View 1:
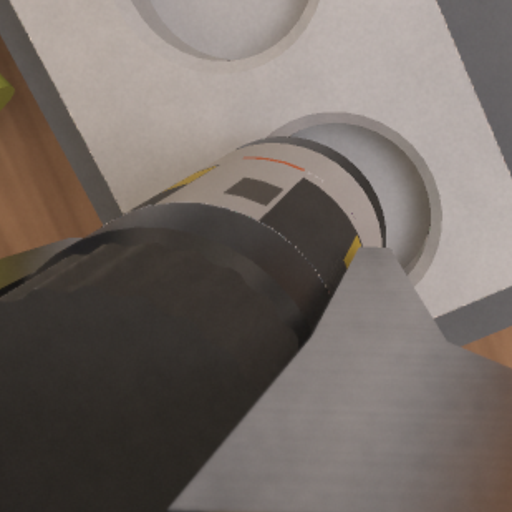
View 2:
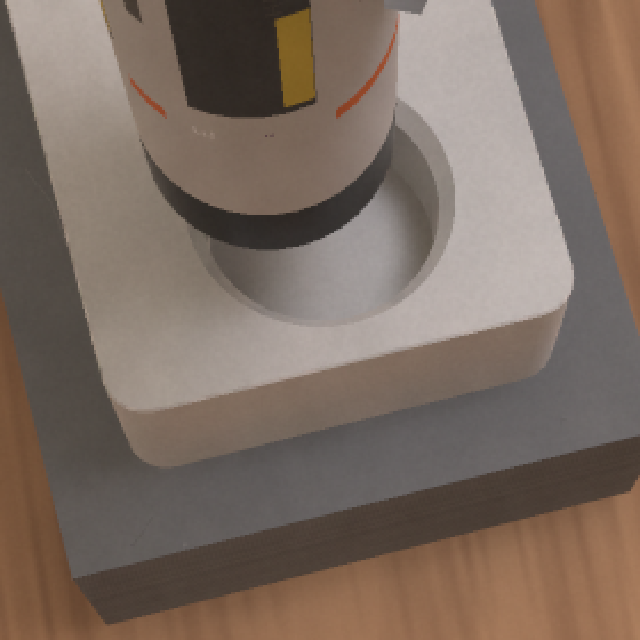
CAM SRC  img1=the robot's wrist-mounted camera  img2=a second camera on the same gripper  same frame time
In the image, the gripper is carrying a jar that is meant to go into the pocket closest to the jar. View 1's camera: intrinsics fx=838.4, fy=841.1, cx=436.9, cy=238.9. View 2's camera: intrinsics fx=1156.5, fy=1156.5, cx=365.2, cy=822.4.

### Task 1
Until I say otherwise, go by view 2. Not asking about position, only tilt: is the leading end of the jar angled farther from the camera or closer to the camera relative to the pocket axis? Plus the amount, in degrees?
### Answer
2° farther
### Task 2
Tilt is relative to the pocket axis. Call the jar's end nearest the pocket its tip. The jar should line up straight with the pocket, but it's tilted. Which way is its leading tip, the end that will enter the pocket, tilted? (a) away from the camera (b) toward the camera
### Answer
a
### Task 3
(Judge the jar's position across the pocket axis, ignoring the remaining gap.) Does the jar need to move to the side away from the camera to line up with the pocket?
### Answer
No
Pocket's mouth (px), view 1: (337, 218)
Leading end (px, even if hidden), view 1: (291, 231)
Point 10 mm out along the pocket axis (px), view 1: (328, 231)
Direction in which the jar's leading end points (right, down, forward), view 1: [0.04, -0.26, 0.96]
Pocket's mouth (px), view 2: (320, 198)
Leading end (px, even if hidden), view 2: (270, 141)
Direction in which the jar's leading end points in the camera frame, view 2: [0.00, 0.09, 1.00]
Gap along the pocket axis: 10 mm
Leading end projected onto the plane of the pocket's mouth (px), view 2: (275, 192)
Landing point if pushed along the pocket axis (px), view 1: (302, 218)
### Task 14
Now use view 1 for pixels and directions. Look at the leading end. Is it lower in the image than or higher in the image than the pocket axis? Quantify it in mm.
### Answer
0 mm
